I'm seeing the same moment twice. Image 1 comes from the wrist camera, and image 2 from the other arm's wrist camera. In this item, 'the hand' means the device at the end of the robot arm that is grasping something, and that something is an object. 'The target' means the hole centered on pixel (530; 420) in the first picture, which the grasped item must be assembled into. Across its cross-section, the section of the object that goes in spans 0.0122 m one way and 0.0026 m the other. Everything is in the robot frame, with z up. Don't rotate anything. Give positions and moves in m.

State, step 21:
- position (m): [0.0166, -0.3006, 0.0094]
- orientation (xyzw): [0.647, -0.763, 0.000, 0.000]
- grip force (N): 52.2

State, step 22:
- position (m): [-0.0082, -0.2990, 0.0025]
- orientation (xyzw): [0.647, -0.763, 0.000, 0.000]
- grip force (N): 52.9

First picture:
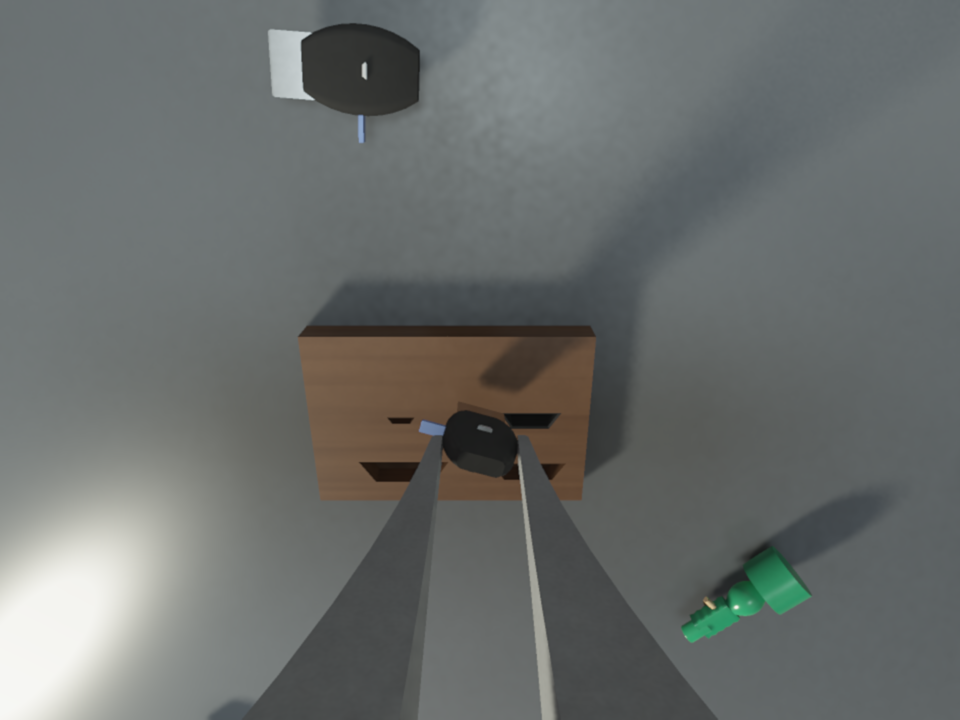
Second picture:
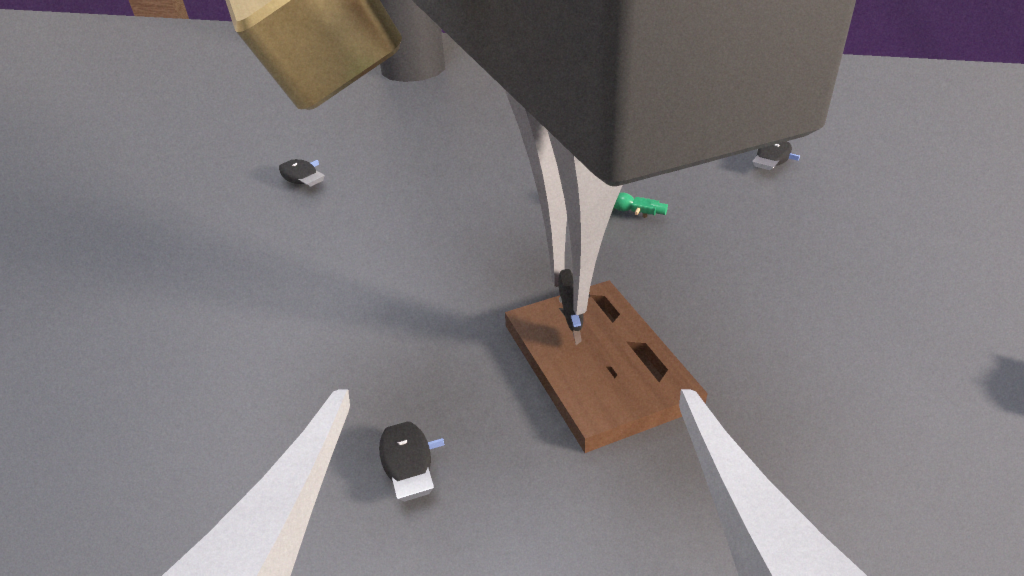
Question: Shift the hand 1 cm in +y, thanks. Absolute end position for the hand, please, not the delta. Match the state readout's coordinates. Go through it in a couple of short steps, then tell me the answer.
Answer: Now at [-0.0082, -0.2990, 0.0025]
Move by [0.0000, 0.0100, 0.0000]
x: -0.0082 + 0.0000 = -0.0082
y: -0.2990 + 0.0100 = -0.2890
z: 0.0025 + 0.0000 = 0.0025
Answer: [-0.0082, -0.2890, 0.0025]
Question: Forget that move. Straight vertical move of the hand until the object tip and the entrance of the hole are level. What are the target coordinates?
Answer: [-0.0082, -0.2990, -0.0011]
